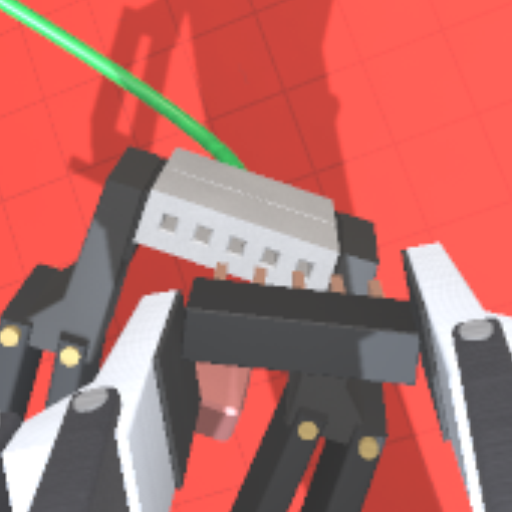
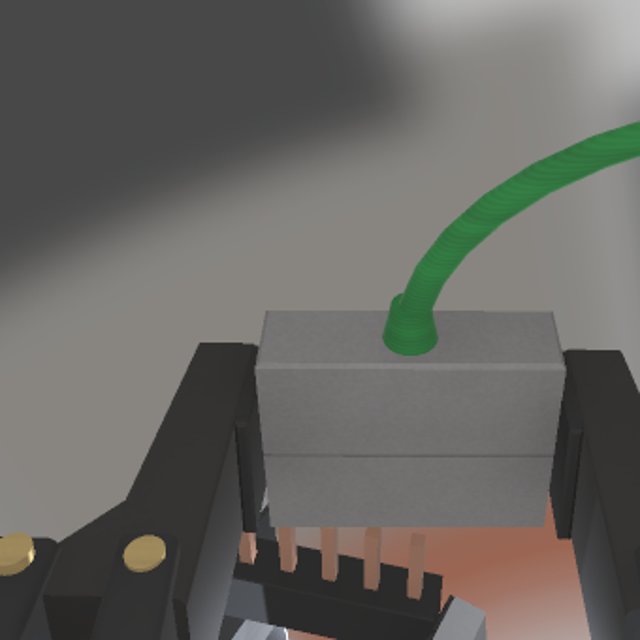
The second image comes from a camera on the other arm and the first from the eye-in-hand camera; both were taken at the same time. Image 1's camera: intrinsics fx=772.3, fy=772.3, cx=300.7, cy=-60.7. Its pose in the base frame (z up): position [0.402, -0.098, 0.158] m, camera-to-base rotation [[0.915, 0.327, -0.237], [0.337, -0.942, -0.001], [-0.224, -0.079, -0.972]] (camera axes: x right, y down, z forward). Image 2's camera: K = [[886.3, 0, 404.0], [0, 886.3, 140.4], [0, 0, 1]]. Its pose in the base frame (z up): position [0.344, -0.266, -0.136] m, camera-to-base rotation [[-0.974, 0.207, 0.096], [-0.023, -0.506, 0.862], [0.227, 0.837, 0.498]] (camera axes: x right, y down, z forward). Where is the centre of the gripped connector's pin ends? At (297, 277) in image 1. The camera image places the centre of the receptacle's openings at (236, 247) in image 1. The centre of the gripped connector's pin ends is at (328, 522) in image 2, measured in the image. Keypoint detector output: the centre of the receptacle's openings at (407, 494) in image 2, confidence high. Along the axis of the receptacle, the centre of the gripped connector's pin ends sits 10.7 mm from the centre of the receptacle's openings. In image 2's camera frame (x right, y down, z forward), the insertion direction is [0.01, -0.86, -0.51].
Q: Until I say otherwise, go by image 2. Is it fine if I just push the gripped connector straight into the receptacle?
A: No. Roll the gripped connector 12 degrees clockwise, as seen from its back end. Shift the gripped connector 13.5 mm right and 3.1 mm towards the camera. Then guide it straight in.

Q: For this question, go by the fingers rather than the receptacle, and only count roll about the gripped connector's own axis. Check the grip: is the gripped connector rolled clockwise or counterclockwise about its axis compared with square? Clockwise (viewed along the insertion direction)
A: clockwise
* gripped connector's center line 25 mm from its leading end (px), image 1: (300, 336)
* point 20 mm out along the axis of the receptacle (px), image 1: (228, 287)
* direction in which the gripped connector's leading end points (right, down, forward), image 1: [-0.02, 0.02, 1.00]
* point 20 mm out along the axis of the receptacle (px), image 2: (405, 567)
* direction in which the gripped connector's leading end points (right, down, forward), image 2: [0.03, -0.85, -0.53]
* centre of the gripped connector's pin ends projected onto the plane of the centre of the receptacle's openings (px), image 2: (326, 481)
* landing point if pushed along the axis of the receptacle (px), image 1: (297, 256)

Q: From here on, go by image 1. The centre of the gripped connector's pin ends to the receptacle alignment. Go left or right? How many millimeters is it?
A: left, 13.9 mm
